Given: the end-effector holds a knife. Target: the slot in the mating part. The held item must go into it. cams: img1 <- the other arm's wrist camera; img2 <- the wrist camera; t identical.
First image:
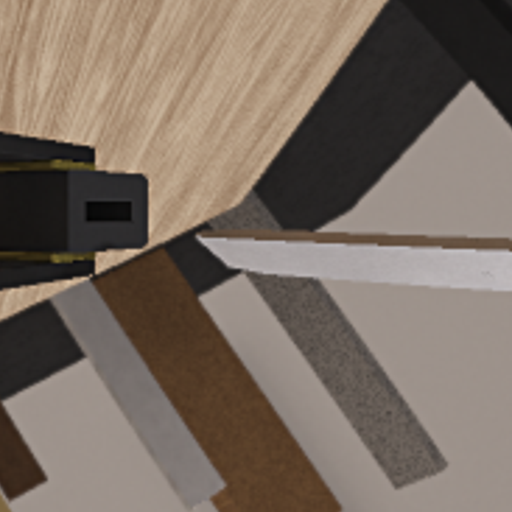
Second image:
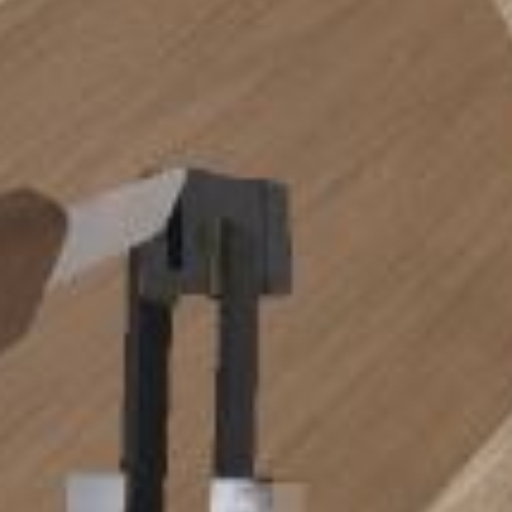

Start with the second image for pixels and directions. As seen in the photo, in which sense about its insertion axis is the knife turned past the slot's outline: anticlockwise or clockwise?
clockwise
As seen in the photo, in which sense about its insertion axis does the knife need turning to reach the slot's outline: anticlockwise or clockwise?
anticlockwise
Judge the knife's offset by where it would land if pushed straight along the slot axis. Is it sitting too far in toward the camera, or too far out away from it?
Too far in toward the camera
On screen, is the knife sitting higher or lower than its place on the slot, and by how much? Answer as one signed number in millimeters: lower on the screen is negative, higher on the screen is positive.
+7.0 mm
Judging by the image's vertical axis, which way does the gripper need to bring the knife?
Down
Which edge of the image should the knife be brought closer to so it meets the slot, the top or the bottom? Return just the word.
bottom
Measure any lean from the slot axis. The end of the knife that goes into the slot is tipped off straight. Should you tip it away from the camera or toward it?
toward
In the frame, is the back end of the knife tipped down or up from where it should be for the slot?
down
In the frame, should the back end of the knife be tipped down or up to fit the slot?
up
